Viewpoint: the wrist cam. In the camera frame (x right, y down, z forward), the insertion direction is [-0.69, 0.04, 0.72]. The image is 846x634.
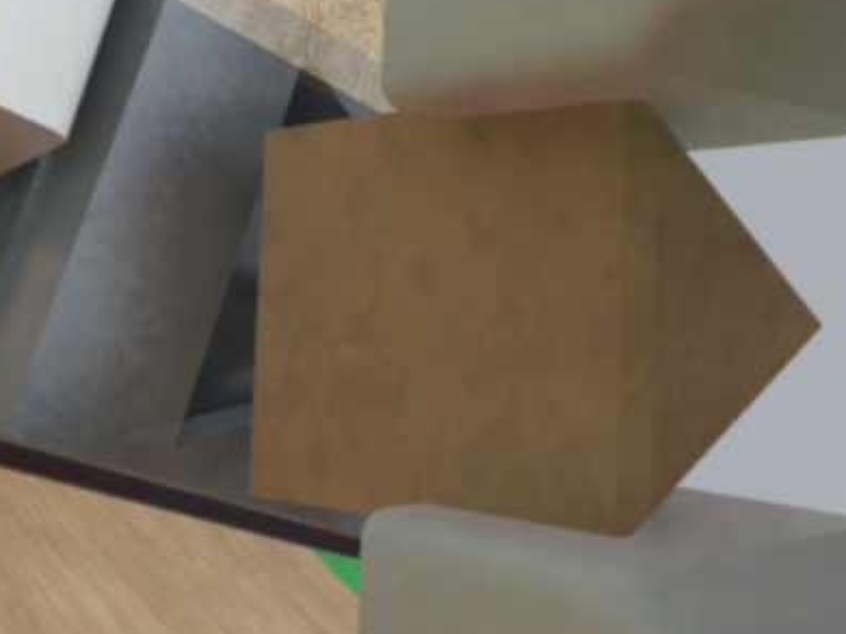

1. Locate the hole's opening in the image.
(342, 282)
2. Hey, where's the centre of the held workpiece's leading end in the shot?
(329, 315)
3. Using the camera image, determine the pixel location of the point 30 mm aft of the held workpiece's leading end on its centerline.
(682, 316)
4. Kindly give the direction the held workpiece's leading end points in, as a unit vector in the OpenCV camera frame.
[-0.77, 0.02, 0.64]
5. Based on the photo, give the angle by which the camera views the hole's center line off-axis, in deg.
33 degrees
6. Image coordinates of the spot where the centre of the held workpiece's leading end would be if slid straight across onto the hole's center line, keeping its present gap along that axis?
(353, 282)
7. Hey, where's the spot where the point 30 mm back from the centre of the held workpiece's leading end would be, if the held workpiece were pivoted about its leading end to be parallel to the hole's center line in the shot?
(640, 309)
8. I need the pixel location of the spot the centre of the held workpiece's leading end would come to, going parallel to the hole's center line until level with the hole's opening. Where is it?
(318, 315)
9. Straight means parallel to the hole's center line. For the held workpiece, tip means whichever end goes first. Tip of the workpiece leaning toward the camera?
Yes
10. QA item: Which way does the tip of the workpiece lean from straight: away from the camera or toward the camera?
The tip leans 7° toward the camera.
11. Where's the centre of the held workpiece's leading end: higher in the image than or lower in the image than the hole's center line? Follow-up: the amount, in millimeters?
Lower, 2.3 mm
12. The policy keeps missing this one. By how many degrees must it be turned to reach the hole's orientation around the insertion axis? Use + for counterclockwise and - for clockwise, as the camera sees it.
-17°
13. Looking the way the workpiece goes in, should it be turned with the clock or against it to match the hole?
With it
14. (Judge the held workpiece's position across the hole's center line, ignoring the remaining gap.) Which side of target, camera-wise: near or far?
Near.
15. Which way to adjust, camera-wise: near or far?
Far.
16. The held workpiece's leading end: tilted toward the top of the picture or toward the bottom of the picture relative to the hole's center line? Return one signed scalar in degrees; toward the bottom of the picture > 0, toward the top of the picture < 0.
-1
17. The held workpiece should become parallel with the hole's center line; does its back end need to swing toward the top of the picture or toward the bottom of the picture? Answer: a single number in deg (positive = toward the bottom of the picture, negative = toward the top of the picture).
-1
